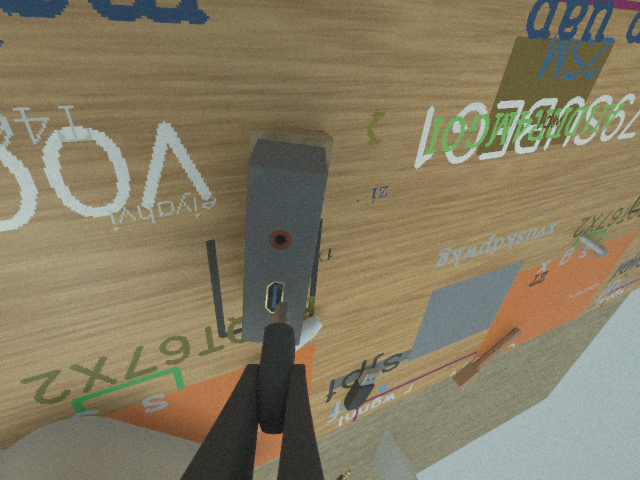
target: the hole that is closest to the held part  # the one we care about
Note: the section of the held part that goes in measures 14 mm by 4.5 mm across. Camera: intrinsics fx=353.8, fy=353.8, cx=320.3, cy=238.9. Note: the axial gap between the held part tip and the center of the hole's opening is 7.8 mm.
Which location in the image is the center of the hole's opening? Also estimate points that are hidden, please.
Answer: [274, 297]

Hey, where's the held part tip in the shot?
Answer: [282, 313]

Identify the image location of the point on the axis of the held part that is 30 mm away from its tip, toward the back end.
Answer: [274, 402]

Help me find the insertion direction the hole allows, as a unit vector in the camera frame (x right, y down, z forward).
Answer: [-0.03, -0.55, 0.83]

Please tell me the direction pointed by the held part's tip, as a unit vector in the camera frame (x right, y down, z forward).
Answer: [0.01, -0.71, 0.71]

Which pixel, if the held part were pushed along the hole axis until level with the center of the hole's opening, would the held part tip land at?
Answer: [284, 297]

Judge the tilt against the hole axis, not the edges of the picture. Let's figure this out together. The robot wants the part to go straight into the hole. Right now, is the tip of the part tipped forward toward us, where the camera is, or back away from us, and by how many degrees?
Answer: Forward toward us, 12 degrees.

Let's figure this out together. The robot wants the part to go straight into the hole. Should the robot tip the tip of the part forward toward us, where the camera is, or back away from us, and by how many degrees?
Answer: Back away from us, 12 degrees.

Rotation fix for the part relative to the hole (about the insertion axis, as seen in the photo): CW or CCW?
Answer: CW
